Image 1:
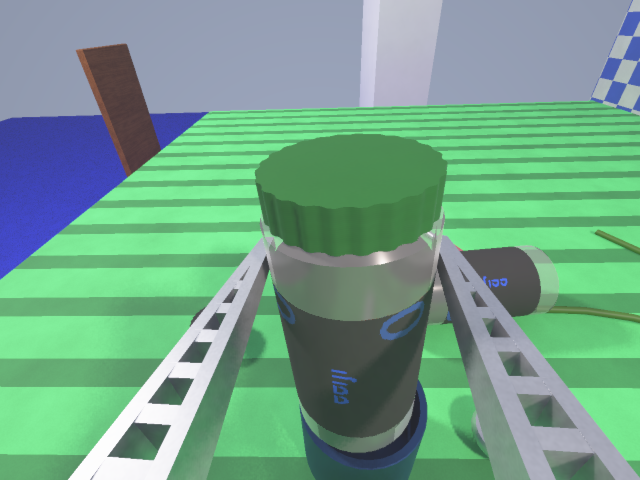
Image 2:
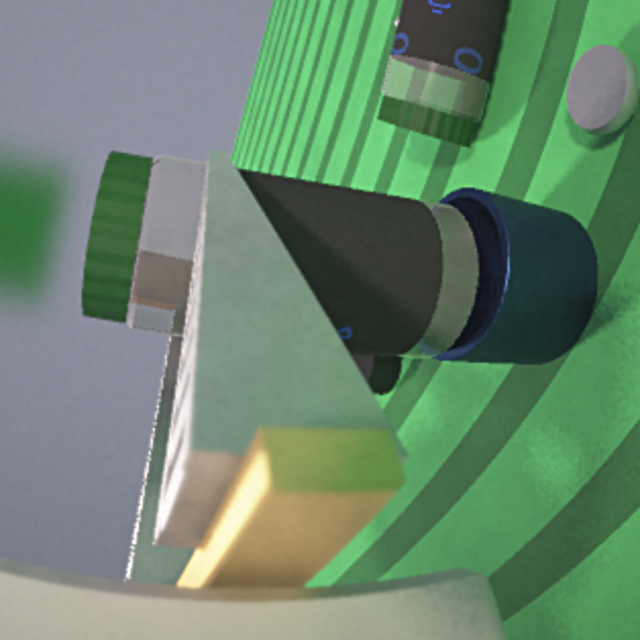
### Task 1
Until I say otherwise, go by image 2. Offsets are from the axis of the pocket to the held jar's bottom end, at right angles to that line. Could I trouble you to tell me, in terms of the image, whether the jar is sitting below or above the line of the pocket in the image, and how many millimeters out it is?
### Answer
Below, 3.4 mm
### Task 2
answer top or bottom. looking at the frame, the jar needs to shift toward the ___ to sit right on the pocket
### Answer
top
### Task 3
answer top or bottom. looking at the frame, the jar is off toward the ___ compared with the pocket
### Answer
bottom
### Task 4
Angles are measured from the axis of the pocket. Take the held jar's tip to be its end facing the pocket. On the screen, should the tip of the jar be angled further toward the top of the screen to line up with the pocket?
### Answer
No
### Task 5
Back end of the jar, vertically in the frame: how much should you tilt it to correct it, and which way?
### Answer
3°, up
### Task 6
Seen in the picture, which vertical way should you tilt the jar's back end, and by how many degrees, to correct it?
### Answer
Up, 3°
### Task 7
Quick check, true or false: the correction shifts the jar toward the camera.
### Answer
True
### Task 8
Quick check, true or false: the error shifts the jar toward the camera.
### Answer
False
